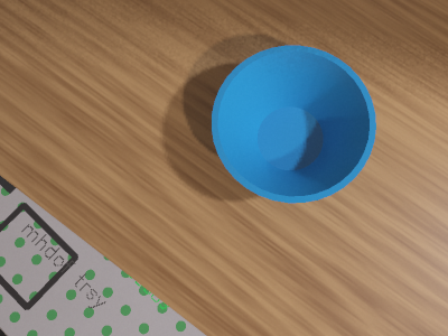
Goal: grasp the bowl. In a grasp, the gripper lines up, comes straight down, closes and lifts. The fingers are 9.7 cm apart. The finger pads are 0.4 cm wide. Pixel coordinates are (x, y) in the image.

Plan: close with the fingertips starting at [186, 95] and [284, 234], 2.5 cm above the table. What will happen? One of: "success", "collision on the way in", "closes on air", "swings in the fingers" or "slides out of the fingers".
slides out of the fingers
